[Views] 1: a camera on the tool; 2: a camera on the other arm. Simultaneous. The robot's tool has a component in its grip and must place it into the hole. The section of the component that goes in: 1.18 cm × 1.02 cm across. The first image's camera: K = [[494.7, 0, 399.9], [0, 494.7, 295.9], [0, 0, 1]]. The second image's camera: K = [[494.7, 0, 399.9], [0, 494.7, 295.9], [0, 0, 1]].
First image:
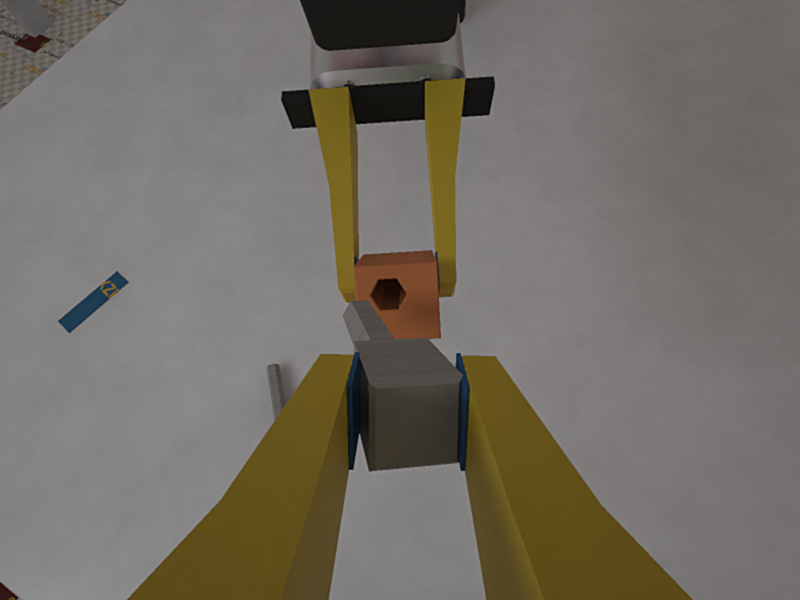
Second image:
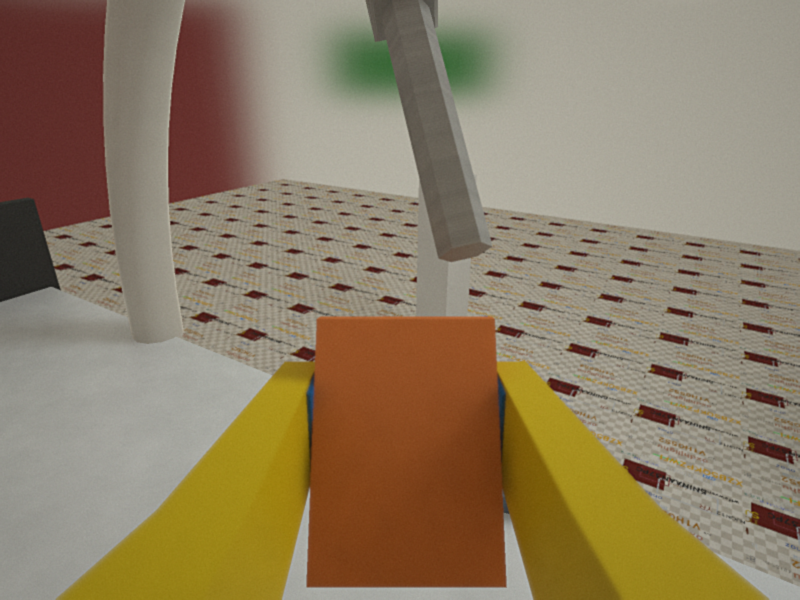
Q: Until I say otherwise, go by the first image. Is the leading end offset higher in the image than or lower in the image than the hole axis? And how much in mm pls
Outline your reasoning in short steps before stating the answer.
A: Leading end at [359, 314], hole at [388, 294]
Gap along the axis ≈ 16.5 mm
Pushed straight in, it lands at [363, 304]
Its miss has a component of 10.2 px down in the image
Scale that way ≈ 2.6 px/mm
Offset = 10.2 / 2.6 = 3.9 mm
Final answer: Lower, 3.9 mm
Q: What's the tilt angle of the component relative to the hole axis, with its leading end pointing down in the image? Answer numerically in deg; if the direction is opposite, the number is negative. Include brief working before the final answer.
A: Leading end at [359, 314]
50 mm back along its center line: [382, 358]
If it were straight, that would be at [340, 362]
The difference has a component of 2.7 px up in the image
At about 3.87 px/mm, that's 2.7 / 3.87 = 0.7 mm
Its back end leans asin(0.7 / 50) = 1° that way, so its leading end points down in the image
Final answer: 1
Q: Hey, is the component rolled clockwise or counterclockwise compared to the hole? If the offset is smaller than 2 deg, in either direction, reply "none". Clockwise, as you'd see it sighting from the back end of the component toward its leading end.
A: Clockwise
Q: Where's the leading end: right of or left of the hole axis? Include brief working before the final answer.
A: Leading end at [359, 314], hole at [388, 294]
Gap along the axis ≈ 16.5 mm
Pushed straight in, it lands at [363, 304]
Its miss has a component of 25.0 px left
Scale that way ≈ 2.65 px/mm
Offset = 25.0 / 2.65 = 9.4 mm
Final answer: Left
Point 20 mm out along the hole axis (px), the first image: [386, 306]
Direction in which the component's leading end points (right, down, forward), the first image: [-0.19, -0.18, 0.97]
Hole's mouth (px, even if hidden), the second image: [421, 326]
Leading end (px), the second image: [465, 252]
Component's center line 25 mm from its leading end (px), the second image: [439, 148]
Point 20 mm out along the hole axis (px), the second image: [420, 231]
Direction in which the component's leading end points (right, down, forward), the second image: [0.21, 0.95, -0.22]
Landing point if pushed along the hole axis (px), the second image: [467, 329]
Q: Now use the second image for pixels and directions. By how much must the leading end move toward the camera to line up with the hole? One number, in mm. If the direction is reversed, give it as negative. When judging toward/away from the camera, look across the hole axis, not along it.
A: 4.2
